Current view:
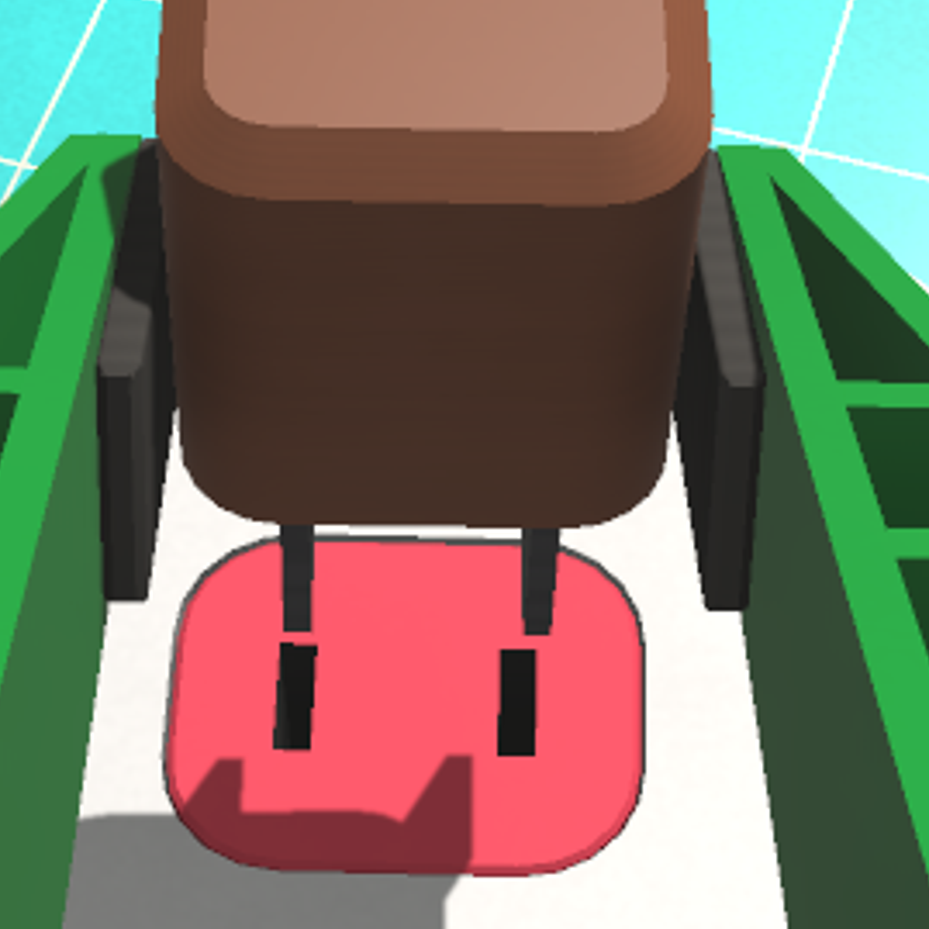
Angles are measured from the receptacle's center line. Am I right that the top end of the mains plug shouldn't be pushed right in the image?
Yes
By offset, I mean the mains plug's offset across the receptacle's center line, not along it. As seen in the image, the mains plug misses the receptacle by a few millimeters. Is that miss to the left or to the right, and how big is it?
To the right, 0.8 mm
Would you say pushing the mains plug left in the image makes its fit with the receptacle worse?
No
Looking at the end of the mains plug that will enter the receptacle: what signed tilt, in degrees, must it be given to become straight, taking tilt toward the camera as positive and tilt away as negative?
-2°
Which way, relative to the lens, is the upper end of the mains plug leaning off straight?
Away from the lens
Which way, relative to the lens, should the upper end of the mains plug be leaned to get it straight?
Toward the lens
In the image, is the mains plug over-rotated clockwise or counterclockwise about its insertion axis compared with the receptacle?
counterclockwise
